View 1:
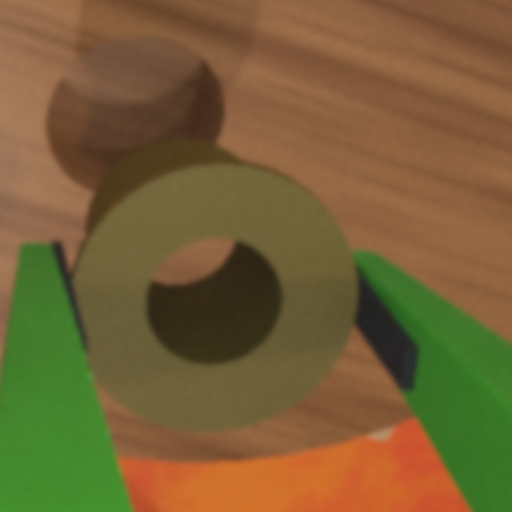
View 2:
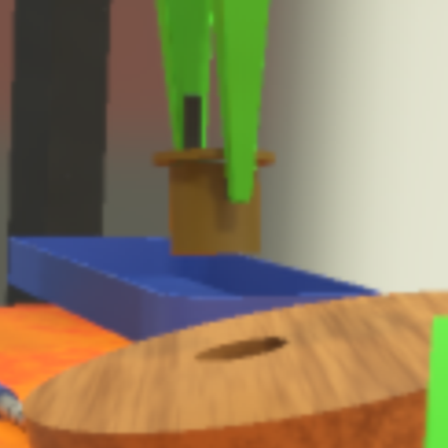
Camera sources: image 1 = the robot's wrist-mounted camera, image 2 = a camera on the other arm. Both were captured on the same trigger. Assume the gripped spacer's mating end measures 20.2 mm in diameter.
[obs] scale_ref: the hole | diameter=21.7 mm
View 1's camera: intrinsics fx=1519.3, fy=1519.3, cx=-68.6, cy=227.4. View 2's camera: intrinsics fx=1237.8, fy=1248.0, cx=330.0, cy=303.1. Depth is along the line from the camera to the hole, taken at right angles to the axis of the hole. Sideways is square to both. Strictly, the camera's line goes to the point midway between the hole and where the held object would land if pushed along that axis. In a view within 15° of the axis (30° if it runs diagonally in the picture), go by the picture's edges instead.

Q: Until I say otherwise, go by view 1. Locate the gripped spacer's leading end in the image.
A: (177, 228)
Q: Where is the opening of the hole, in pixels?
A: (135, 119)
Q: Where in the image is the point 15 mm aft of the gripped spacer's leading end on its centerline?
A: (201, 276)
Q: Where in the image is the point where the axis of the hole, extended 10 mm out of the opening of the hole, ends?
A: (150, 157)
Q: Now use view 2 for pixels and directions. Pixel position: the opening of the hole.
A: (241, 349)
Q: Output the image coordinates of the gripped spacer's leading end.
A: (215, 253)
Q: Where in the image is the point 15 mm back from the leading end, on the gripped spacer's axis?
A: (214, 185)
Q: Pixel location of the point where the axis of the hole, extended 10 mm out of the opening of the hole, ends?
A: (233, 306)
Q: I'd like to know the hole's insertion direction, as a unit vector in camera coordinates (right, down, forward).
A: [0.16, 0.97, 0.16]
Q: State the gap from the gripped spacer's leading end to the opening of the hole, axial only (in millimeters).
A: 22.5
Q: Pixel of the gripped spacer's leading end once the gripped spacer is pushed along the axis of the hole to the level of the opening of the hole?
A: (233, 352)
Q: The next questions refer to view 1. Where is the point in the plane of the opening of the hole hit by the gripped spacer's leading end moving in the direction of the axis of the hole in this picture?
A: (140, 137)
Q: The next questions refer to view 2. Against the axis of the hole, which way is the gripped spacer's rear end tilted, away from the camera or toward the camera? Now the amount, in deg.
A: 7° away
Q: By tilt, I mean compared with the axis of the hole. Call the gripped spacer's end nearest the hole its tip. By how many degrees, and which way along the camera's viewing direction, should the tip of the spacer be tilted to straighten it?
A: 7° away from the camera
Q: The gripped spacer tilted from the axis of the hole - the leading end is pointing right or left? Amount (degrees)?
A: 9° left
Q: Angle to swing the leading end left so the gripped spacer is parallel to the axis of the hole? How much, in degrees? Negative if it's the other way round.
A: -9
